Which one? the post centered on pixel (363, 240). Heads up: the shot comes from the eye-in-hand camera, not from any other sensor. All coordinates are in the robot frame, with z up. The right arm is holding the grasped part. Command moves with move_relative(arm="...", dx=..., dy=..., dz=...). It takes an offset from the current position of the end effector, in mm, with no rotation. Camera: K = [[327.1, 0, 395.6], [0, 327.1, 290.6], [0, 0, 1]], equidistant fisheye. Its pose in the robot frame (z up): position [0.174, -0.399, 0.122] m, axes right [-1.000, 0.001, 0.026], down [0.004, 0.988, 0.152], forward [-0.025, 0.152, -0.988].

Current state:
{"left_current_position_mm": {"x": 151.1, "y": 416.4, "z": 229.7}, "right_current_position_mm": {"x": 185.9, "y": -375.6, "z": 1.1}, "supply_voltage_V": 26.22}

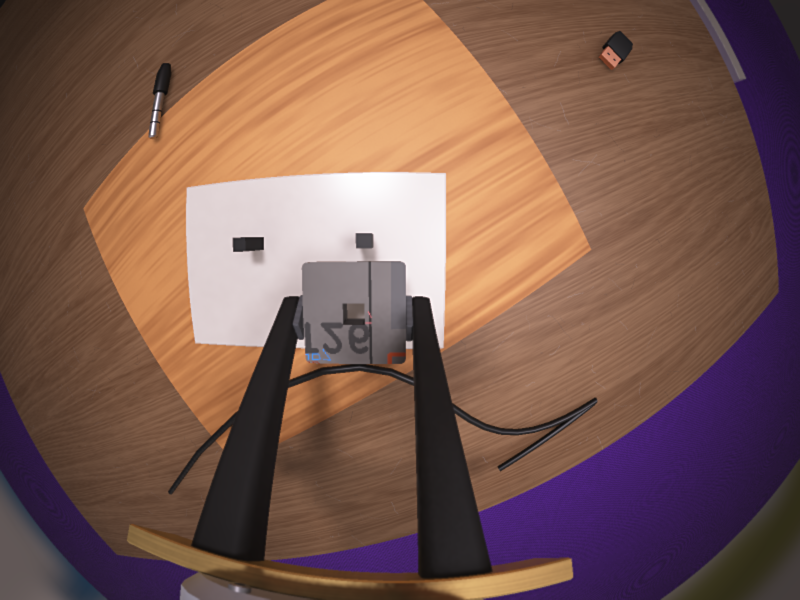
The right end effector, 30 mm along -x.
move_relative(arm="right", dx=-30.0, dy=0.0, dz=0.0)
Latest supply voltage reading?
26.22 V
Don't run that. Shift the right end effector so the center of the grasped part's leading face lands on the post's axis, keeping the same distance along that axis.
move_relative(arm="right", dx=-2.3, dy=-26.5, dz=0.0)
